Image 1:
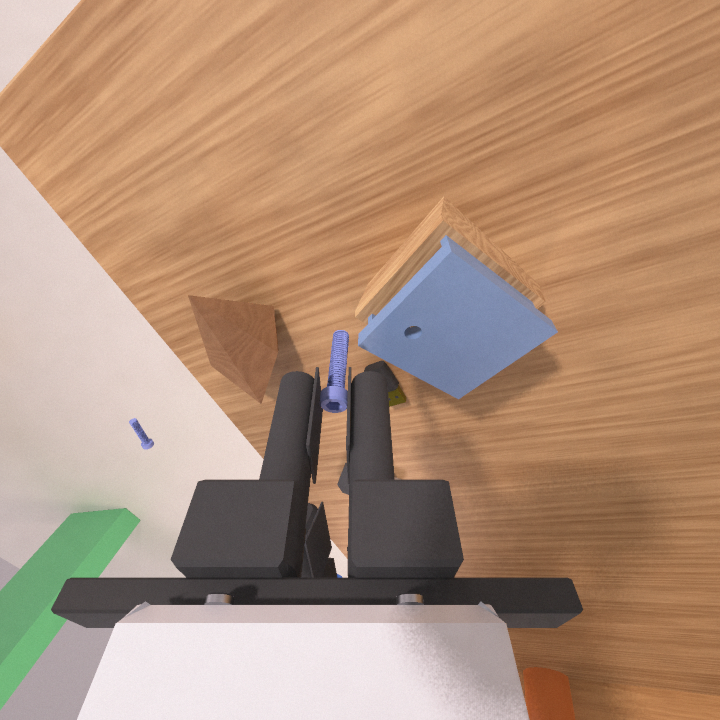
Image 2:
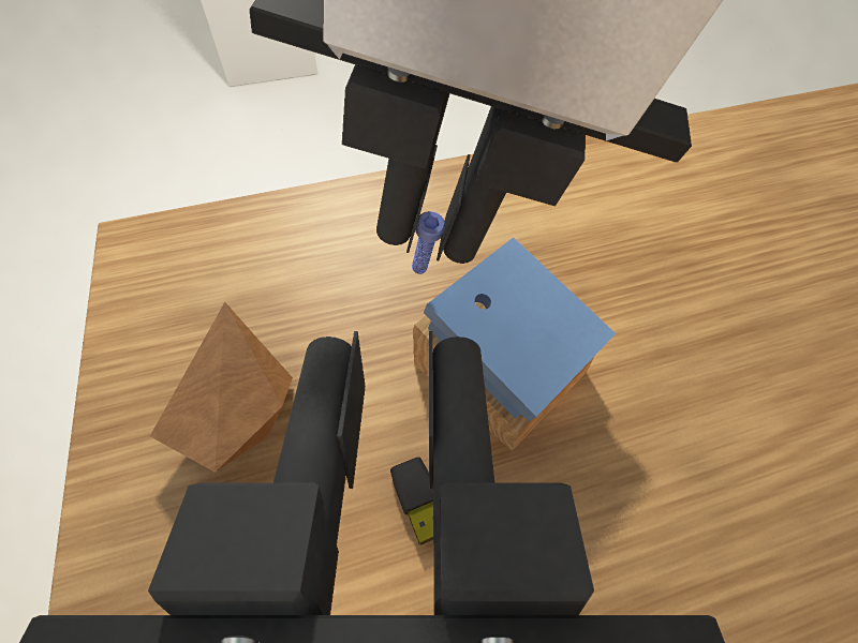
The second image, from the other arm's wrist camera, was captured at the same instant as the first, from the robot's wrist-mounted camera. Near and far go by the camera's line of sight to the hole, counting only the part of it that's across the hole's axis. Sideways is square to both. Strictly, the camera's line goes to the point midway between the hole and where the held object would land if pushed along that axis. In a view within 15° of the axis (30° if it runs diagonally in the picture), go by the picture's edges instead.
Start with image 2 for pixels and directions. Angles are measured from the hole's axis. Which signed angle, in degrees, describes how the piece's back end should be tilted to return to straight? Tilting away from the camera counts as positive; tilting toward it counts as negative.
+5°
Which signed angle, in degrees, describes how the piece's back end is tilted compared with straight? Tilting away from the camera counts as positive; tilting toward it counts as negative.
-5°
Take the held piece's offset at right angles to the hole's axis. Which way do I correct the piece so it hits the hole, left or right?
right
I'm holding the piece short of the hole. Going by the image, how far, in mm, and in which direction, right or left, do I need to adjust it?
27.5 mm, right
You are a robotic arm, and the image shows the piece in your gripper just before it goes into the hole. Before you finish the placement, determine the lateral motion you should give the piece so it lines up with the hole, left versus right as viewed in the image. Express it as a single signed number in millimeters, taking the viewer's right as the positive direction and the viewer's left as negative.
+27.5 mm
